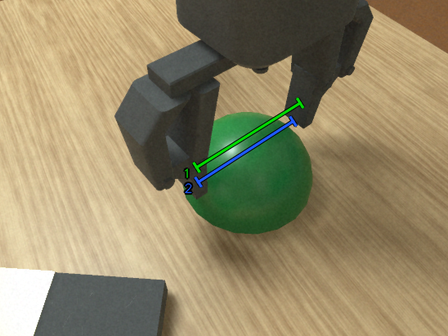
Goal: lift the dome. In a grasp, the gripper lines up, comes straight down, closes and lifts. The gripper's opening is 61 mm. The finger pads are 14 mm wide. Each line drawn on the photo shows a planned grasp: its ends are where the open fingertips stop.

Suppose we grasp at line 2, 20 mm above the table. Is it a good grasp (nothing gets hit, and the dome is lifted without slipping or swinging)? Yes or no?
No
